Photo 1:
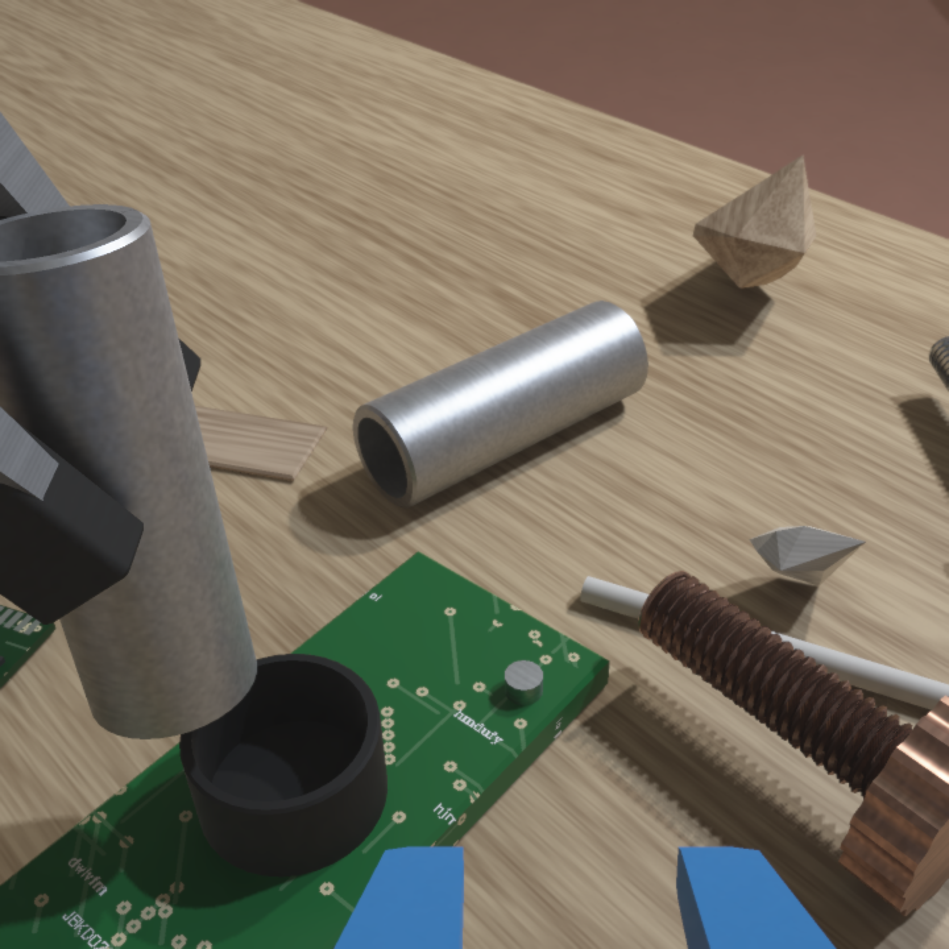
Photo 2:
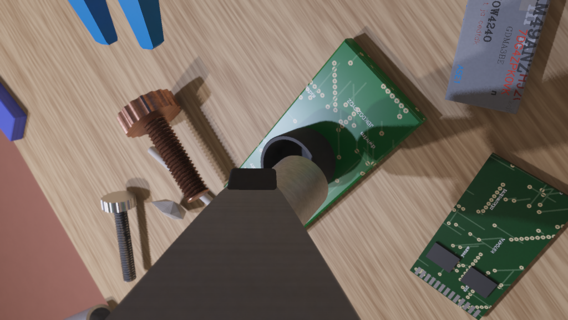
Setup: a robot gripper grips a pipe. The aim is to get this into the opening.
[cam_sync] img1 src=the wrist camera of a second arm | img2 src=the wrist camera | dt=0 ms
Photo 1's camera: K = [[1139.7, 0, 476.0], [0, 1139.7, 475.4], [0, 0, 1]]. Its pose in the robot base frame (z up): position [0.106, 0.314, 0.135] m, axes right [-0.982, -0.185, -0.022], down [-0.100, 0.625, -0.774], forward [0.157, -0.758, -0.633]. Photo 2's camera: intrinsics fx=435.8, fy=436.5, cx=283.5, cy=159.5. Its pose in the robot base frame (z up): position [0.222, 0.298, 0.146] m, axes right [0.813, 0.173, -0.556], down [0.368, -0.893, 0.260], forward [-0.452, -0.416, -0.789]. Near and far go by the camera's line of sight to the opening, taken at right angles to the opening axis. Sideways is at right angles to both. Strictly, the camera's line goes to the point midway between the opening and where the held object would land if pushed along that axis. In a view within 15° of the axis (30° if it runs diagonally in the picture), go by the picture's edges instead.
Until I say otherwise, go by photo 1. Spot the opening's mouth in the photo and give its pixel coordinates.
[280, 726]
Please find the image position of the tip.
[174, 681]
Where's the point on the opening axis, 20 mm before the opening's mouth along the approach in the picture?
[258, 619]
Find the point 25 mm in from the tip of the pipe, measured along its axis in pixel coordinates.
[124, 509]
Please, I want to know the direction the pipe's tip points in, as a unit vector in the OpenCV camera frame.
[0.09, 0.87, 0.49]
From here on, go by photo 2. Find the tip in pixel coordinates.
[300, 182]
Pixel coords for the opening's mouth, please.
[287, 168]
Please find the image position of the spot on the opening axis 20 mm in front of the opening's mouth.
[255, 185]
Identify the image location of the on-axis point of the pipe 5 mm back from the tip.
[294, 189]
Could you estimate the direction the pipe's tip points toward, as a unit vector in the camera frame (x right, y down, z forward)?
[0.49, -0.43, 0.76]
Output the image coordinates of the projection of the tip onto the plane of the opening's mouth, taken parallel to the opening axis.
[314, 174]
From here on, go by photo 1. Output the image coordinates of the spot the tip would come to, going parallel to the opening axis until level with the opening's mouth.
[188, 730]
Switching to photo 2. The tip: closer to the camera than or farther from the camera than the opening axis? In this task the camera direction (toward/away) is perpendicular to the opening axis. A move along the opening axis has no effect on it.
closer
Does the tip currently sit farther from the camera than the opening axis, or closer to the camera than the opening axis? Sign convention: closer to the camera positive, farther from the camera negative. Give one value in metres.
0.0098
